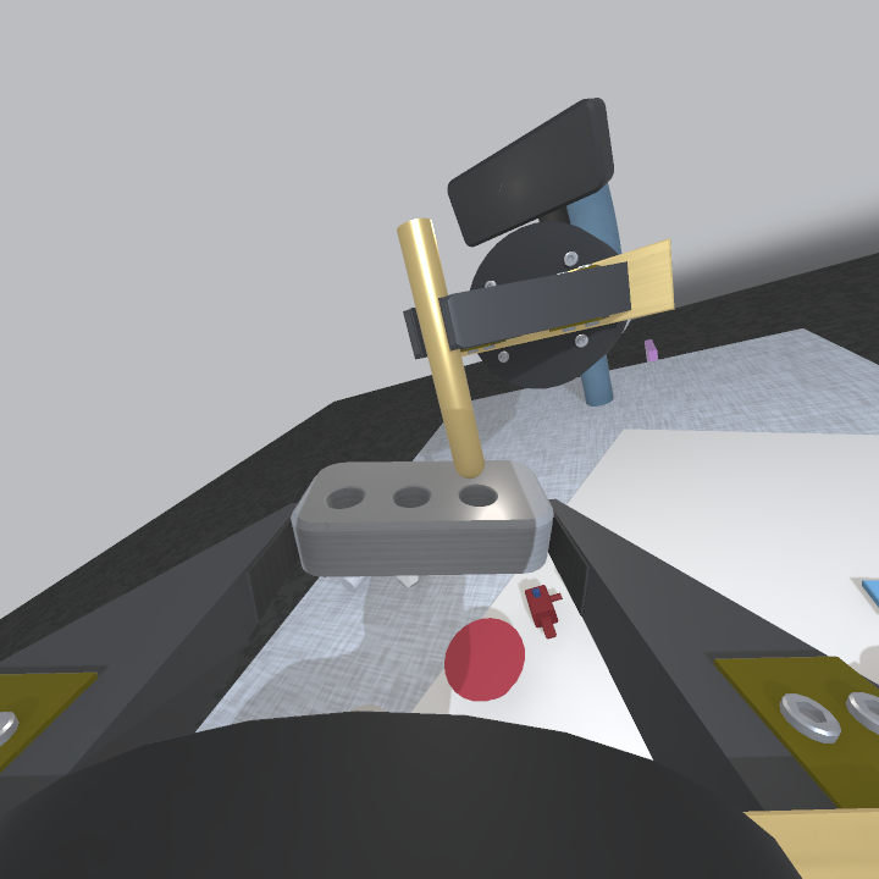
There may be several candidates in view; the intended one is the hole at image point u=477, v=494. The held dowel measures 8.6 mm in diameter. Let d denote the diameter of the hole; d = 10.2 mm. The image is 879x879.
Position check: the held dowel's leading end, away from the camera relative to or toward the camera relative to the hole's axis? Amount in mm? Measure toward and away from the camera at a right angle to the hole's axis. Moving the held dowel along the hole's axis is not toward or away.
away, 6.1 mm
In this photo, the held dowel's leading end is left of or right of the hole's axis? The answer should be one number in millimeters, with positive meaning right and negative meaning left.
-1.6
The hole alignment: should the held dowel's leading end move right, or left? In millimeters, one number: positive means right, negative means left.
+1.6
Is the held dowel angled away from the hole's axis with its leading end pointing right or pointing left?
right
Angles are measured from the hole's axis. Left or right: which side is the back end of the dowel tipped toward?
Left
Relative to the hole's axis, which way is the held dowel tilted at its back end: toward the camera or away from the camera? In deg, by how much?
away, 8°
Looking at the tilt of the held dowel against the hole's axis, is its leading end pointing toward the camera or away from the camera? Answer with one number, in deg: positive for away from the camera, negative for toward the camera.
-8
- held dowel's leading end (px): x=472, y=477
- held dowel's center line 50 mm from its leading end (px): x=429, y=292
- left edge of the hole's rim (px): x=458, y=493
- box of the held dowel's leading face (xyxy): [465, 474, 479, 480]
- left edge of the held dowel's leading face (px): x=465, y=478
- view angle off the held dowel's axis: 69°
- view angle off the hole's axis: 57°
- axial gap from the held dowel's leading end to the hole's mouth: 1.9 mm
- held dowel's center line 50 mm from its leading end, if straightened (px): x=479, y=283
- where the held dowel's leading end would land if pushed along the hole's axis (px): x=472, y=482
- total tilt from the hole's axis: 16°
